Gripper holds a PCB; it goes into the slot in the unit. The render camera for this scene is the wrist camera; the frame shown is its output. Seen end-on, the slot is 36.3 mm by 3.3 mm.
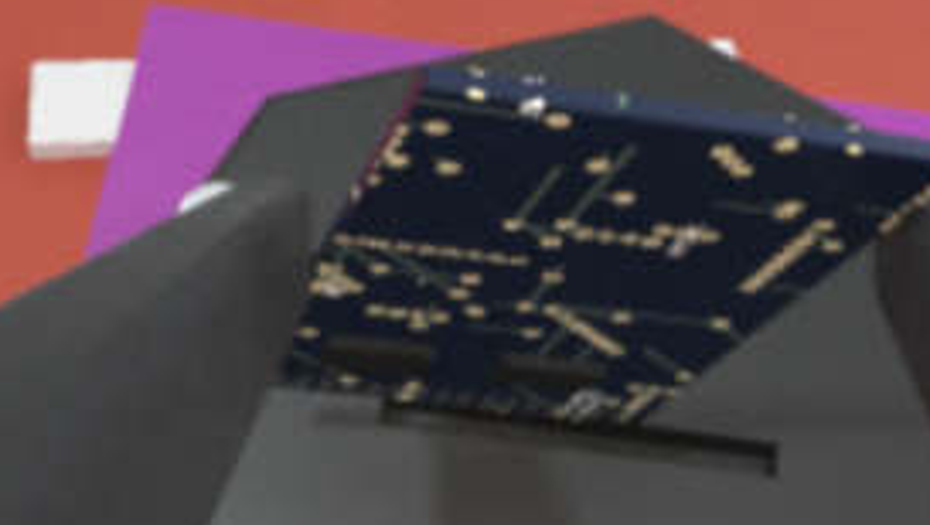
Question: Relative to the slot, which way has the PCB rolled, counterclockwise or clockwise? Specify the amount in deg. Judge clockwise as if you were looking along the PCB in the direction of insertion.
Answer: counterclockwise, 6.5°
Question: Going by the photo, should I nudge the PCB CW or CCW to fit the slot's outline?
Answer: Nudge it 6.5° CW.
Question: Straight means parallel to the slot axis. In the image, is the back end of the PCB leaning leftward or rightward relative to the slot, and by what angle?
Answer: Rightward, 13.8°
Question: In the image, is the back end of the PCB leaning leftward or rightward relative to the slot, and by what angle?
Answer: Rightward, 13.8°
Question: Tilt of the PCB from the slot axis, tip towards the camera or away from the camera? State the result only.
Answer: towards
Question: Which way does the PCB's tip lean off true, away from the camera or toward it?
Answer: Toward
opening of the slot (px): [579, 433]
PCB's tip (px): [450, 396]
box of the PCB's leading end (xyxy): [249, 367, 638, 423]
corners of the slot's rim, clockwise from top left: [384, 389], [778, 442], [776, 478], [378, 424]
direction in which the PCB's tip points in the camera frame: [-0.32, 0.44, 0.84]
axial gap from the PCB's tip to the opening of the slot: 8.6 mm
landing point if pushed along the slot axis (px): [448, 424]
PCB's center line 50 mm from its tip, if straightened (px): [462, 163]
